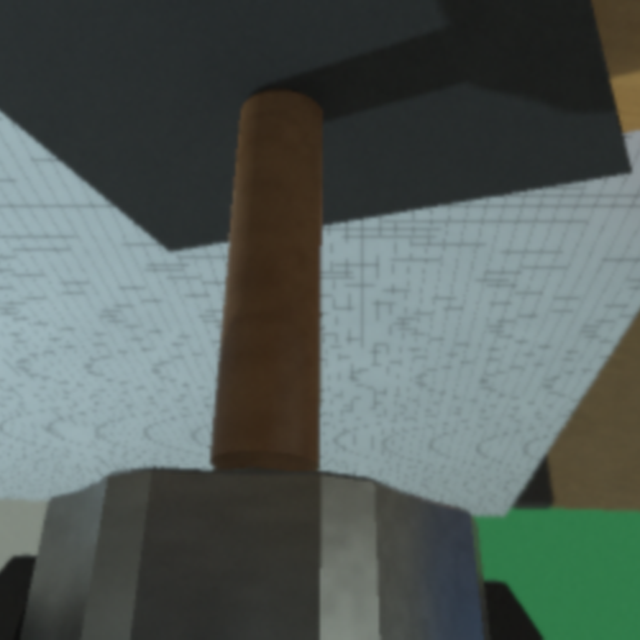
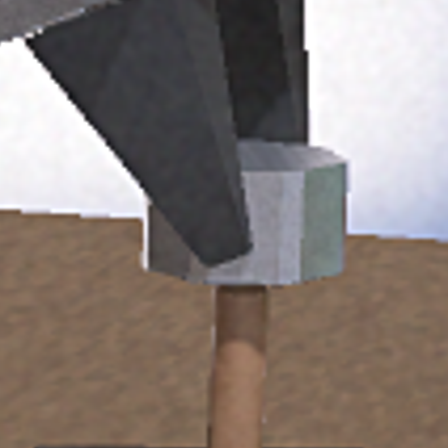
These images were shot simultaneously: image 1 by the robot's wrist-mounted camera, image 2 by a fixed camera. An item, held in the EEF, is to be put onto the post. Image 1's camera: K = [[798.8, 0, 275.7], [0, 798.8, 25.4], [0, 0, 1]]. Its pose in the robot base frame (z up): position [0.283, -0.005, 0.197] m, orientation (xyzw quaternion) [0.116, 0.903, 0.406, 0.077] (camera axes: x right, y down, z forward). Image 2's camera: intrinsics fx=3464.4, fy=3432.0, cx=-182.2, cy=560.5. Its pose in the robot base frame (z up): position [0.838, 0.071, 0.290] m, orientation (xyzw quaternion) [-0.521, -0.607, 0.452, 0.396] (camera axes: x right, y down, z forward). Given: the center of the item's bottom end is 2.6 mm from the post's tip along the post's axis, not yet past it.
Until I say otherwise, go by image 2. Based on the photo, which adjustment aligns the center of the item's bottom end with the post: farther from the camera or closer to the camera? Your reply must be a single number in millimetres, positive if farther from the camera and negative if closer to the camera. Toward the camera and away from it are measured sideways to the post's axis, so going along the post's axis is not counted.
0
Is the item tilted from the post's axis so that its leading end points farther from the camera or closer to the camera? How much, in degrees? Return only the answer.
0 degrees
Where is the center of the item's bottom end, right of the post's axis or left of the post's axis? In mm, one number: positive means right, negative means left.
0
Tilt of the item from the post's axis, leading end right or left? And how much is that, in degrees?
0 degrees
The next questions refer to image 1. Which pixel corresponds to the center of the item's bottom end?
x=262, y=517
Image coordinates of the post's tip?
x=263, y=478
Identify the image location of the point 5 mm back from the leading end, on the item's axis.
x=258, y=599
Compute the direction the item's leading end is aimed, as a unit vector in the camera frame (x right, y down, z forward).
[0.04, -0.75, 0.66]
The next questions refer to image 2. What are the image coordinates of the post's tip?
x=241, y=283
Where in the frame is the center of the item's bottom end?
x=242, y=267
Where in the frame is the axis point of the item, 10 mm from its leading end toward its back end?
x=245, y=204
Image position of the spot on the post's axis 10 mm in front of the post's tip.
x=244, y=220
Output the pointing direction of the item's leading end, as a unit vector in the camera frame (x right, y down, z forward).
[0.00, 0.96, 0.27]
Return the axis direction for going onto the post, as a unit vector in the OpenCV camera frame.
[-0.01, 0.96, 0.28]
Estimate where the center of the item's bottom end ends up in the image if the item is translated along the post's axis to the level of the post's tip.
x=241, y=283
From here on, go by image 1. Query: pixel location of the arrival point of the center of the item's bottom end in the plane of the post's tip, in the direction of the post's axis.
x=263, y=478
